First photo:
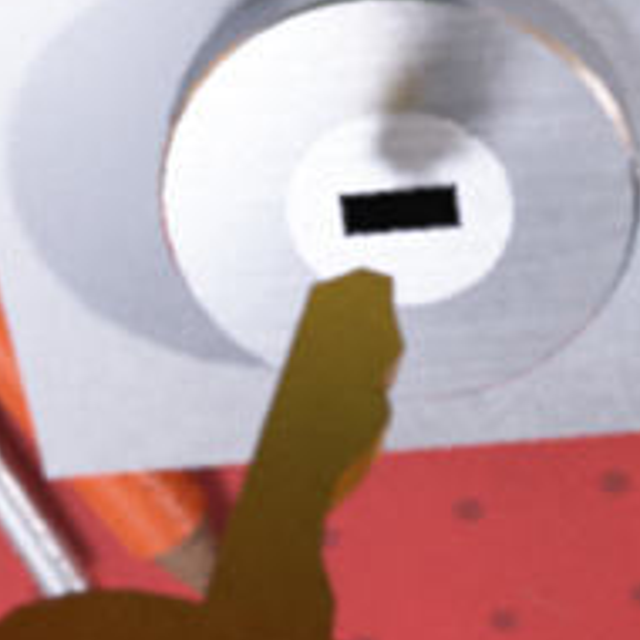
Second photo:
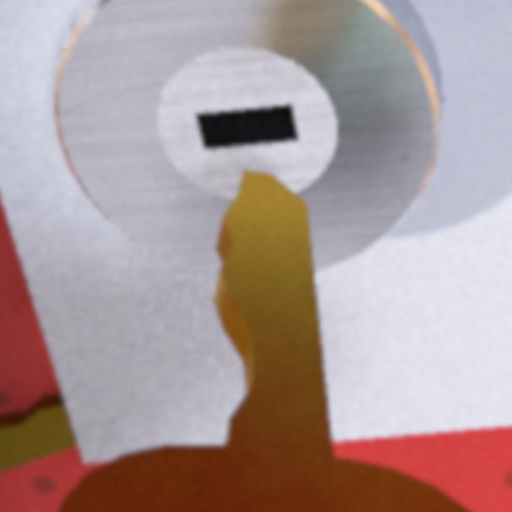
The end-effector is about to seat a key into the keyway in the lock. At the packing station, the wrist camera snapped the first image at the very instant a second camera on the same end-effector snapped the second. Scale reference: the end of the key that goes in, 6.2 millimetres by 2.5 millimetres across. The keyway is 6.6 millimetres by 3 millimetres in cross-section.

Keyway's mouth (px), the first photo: x=399, y=210
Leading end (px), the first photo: x=372, y=288
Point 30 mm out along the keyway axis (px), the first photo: x=382, y=563
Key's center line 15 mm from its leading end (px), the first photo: x=319, y=462
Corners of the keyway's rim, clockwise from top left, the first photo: x=335, y=192, x=457, y=181, x=463, y=228, x=342, y=238
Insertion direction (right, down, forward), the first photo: [0.01, -0.60, 0.80]
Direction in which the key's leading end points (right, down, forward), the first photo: [0.14, -0.59, 0.79]
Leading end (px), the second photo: x=254, y=187
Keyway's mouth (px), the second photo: x=247, y=126
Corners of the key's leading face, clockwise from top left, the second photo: x=243, y=169, x=271, y=173, x=264, y=205, x=236, y=201
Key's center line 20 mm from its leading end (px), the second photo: x=267, y=378
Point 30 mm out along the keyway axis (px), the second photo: x=194, y=408
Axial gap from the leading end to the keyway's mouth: 8 mm
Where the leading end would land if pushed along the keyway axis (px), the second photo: x=265, y=125
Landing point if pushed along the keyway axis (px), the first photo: x=377, y=211

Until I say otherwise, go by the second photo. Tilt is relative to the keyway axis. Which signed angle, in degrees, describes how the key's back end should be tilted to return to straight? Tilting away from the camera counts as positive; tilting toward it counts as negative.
+2°

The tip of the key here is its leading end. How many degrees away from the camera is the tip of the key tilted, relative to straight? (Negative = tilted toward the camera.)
2°

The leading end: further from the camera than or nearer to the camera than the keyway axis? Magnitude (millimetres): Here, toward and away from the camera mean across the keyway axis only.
0 mm

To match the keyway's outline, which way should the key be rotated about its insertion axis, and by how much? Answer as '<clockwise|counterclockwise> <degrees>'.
counterclockwise 21

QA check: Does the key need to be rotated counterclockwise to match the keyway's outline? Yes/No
Yes

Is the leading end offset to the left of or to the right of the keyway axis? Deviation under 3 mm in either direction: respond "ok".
ok

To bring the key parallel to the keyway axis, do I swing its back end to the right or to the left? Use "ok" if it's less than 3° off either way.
Left

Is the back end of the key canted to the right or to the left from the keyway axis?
Right

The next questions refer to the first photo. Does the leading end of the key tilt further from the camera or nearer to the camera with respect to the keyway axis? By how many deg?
1° nearer

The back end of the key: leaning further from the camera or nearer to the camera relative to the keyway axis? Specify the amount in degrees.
1° further
